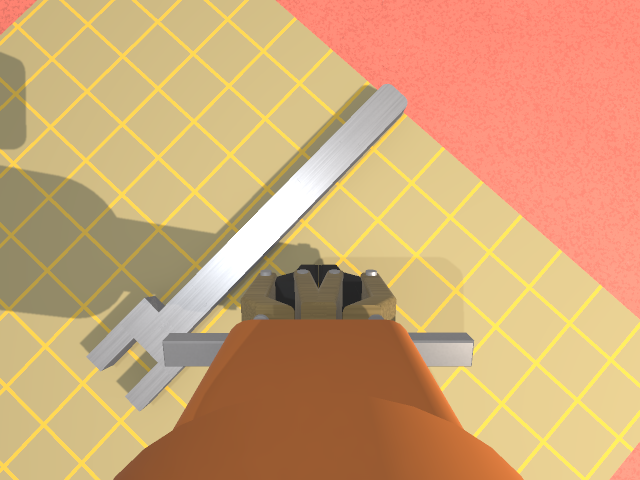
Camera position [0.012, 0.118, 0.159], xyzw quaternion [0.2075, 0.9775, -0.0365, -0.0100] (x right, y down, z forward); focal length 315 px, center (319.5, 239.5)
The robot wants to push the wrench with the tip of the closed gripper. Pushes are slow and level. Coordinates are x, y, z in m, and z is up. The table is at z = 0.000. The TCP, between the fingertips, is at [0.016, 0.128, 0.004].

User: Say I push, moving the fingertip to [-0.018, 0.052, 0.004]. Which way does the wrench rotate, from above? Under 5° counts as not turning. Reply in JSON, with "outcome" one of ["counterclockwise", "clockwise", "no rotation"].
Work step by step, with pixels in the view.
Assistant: The push goes from [318, 286] to [318, 120].
In the view, it goes mostly up.
The center of mass is at [249, 246].
The push's line passes right of the center of mass.
Pushing up, right of the center of mass, turns it counterclockwise.
Answer: {"outcome": "counterclockwise"}
